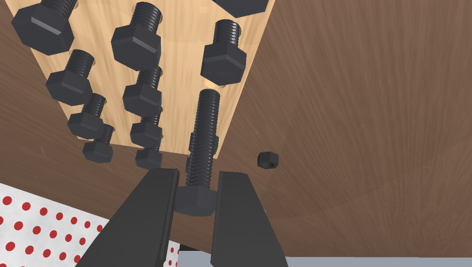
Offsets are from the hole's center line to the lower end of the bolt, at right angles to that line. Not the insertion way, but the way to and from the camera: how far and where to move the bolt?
2.8 mm farther from the camera

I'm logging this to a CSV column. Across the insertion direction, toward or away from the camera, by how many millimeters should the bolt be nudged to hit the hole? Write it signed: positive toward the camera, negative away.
-2.8

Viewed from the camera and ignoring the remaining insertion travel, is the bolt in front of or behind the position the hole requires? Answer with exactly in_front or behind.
in_front

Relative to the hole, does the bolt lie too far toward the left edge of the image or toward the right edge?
It lies too far toward the left edge.

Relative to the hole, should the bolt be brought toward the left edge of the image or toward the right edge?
It should be brought toward the right edge.

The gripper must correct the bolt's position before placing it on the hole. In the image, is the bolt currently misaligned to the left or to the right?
To the left
